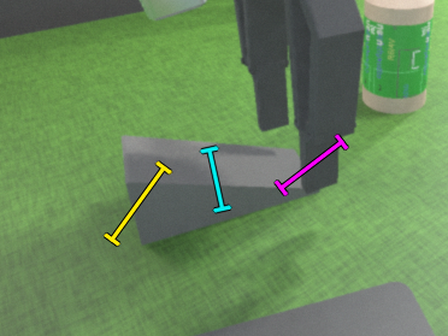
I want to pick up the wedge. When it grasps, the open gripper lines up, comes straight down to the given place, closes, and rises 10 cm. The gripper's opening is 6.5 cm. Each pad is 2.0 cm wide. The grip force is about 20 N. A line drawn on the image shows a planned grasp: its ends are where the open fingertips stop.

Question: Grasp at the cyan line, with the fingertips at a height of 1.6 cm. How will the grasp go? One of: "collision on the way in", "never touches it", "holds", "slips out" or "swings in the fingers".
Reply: holds
